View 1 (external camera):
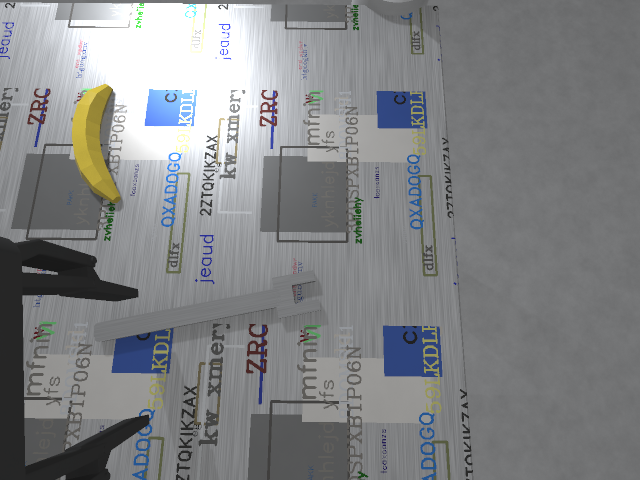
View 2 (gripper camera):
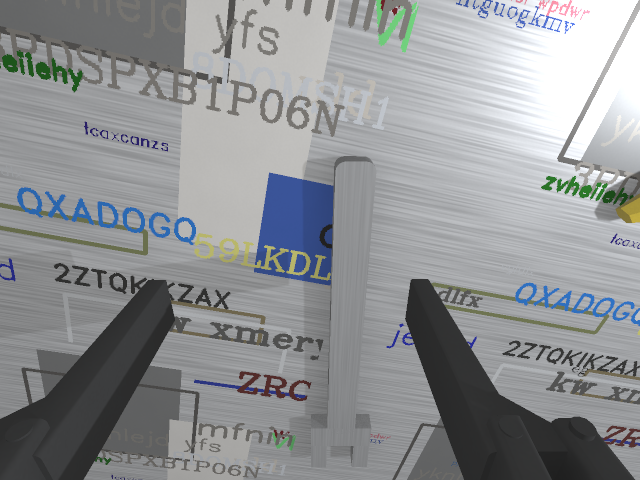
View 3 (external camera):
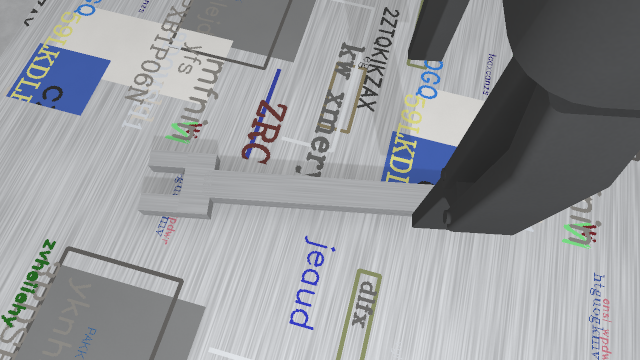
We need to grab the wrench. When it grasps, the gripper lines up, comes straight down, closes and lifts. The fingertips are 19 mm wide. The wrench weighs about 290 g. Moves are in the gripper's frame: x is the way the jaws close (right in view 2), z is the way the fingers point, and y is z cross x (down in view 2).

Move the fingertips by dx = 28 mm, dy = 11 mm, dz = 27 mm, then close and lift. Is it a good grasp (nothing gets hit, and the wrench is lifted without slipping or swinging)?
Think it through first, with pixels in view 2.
Open fingertips: (258, 285) and (451, 285)
Their height above the table: 12 mm
Way in: clear.
Between the pads: nothing. They close 2 mm short of it.
Answer: No.
